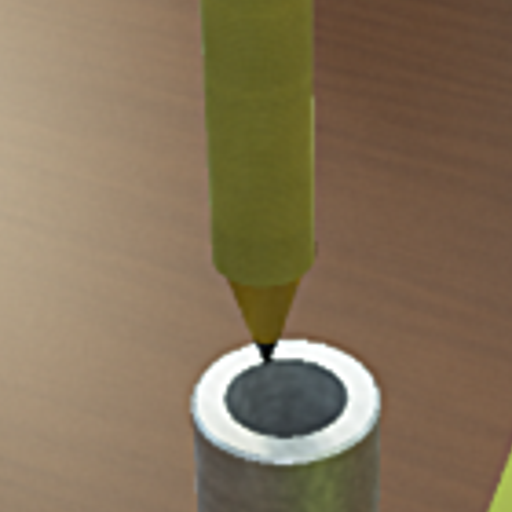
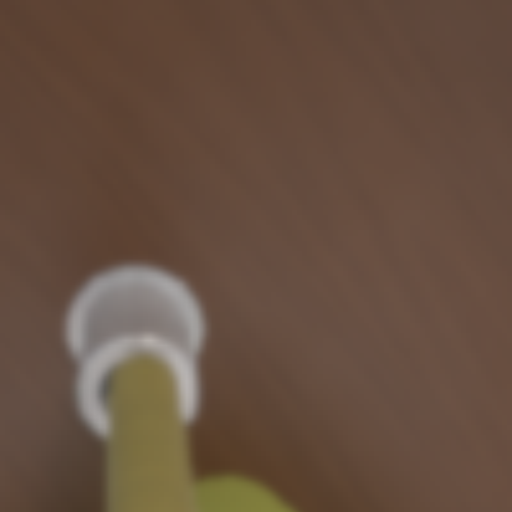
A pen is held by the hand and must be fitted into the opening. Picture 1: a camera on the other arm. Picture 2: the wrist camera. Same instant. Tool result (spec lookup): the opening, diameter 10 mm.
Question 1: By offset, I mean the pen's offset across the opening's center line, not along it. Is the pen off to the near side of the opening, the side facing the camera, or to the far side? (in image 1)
far
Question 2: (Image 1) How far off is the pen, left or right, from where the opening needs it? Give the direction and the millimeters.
1.5 mm left
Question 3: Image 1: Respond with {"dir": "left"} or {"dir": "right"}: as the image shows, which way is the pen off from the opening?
{"dir": "left"}
